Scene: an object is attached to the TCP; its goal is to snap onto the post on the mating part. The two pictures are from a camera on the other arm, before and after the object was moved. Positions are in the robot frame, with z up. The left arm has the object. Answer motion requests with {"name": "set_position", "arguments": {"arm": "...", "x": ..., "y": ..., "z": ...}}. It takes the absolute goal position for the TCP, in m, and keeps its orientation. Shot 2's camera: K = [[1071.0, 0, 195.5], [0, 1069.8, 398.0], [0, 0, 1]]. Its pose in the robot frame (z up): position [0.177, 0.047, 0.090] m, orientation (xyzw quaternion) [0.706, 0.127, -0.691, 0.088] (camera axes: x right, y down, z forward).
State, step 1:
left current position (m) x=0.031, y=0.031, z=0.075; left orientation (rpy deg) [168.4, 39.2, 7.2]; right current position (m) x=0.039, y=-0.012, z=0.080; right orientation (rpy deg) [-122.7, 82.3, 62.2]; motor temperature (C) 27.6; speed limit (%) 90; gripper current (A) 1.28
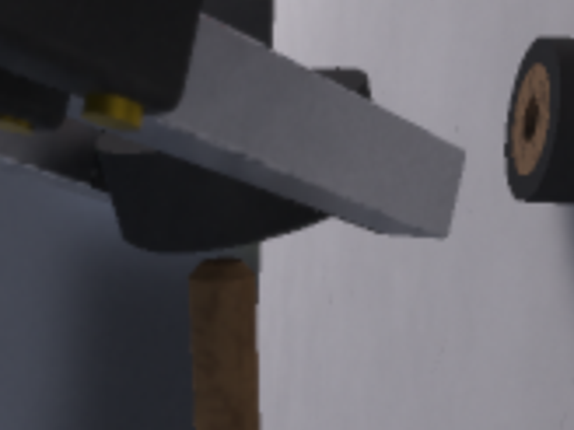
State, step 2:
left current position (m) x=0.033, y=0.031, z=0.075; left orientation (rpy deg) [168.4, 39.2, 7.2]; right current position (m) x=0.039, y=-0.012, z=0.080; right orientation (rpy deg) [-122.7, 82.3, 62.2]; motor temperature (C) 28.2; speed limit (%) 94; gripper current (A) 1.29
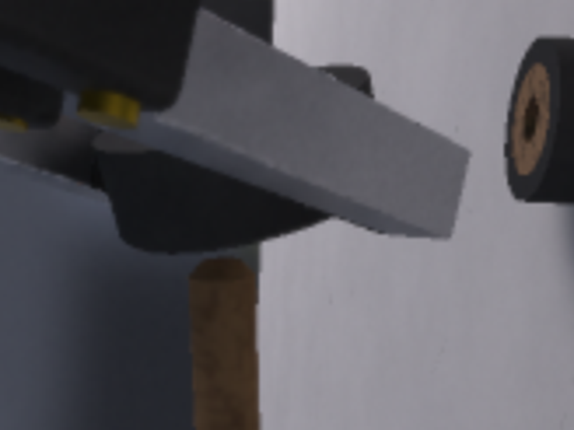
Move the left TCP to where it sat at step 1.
{"name": "set_position", "arguments": {"arm": "left", "x": 0.031, "y": 0.031, "z": 0.075}}

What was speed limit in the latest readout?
94%
